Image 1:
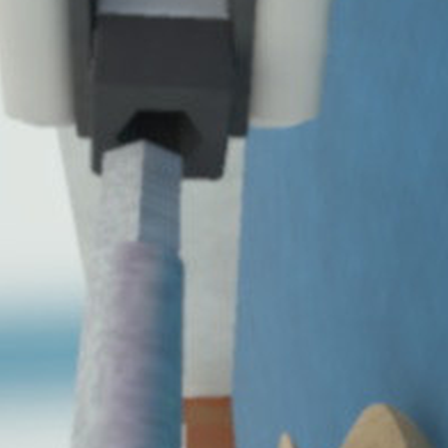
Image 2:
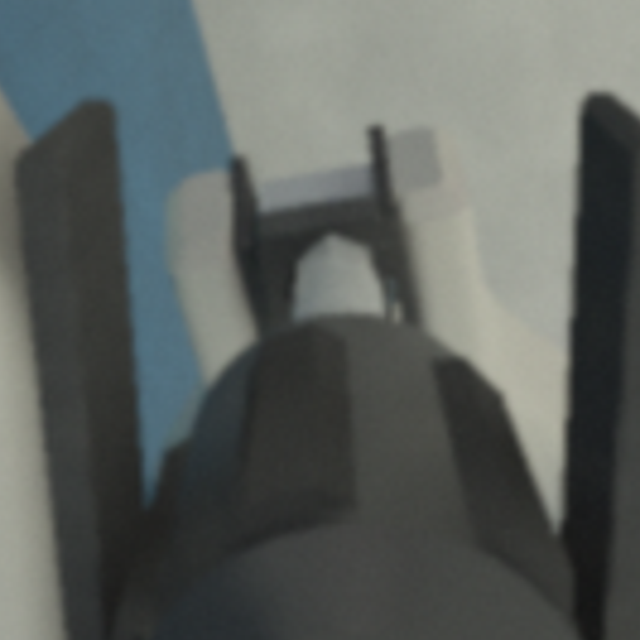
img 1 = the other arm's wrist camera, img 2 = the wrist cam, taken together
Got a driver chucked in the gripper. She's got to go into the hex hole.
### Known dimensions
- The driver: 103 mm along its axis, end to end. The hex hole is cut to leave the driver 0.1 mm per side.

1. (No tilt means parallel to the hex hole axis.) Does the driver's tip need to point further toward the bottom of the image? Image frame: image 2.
No
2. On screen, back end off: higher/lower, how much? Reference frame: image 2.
Higher, 4°
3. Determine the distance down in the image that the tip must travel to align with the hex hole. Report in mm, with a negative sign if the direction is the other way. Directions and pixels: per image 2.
1.6
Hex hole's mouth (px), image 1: [159, 138]
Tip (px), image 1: [142, 165]
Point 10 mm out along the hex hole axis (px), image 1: [157, 232]
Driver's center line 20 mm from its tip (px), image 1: [129, 393]
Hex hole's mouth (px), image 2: [325, 287]
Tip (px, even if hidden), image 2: [336, 275]
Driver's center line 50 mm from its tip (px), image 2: [344, 421]
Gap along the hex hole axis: 1.8 mm
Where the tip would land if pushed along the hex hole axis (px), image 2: [336, 270]
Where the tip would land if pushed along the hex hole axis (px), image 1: [143, 149]
